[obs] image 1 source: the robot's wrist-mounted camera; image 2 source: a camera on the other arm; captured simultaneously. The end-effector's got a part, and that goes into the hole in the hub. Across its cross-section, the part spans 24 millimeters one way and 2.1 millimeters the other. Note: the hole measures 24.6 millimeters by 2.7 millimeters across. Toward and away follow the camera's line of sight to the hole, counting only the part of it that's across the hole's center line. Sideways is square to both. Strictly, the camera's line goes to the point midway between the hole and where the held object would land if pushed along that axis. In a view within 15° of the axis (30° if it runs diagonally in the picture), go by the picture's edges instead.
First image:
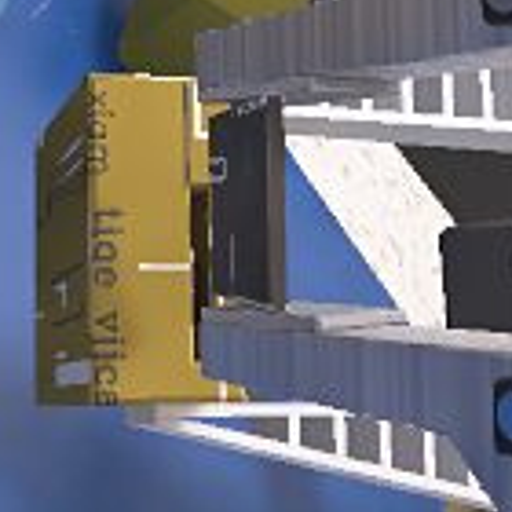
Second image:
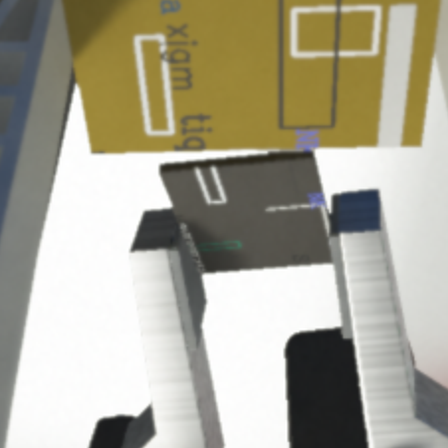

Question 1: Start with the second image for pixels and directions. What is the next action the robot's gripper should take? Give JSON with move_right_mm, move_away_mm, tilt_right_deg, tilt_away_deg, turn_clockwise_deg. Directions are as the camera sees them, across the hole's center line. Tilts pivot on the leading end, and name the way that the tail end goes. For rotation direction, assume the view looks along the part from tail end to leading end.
{"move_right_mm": 8.5, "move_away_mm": 0.0, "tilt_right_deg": -9, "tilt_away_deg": -5, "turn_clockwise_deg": 2}
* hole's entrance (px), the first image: (202, 273)
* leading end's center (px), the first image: (217, 204)
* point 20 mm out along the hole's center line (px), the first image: (246, 256)
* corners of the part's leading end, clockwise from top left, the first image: (208, 116), (223, 116), (226, 293), (211, 293)
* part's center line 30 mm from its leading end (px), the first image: (272, 203)
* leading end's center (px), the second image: (235, 159)
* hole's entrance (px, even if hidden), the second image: (292, 121)
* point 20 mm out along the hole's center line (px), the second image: (291, 206)
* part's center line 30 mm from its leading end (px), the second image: (267, 259)
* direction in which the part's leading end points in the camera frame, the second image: [-0.17, -0.63, -0.76]
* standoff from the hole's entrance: 8 mm
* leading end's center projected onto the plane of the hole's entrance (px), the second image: (233, 122)
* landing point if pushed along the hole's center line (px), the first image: (200, 213)
